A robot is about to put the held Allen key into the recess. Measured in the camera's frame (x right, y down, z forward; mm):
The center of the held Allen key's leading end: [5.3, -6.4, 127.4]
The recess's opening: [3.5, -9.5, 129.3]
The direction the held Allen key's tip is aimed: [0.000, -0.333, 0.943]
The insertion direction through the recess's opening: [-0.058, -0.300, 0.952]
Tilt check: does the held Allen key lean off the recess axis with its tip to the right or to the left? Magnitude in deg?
Right, 3.3°
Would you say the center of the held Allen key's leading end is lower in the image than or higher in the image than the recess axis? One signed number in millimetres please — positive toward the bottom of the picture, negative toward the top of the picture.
2.3
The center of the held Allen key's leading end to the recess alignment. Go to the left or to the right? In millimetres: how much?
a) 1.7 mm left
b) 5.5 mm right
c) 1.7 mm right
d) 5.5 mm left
a
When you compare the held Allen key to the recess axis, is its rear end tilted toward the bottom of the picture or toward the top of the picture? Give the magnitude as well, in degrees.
Down, 1.9°
